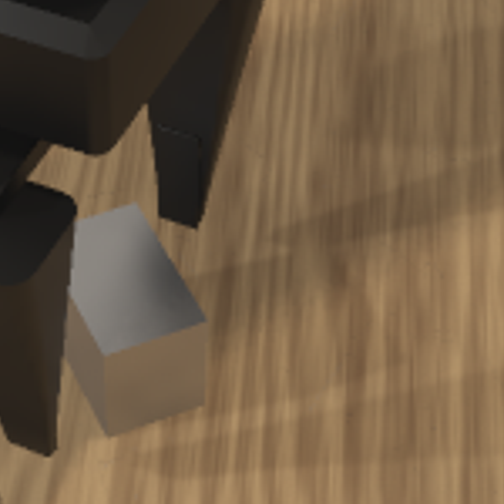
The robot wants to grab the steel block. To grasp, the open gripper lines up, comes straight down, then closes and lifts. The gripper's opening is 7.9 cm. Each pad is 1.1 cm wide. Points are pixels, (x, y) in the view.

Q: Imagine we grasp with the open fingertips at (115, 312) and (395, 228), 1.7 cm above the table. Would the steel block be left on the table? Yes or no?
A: Yes
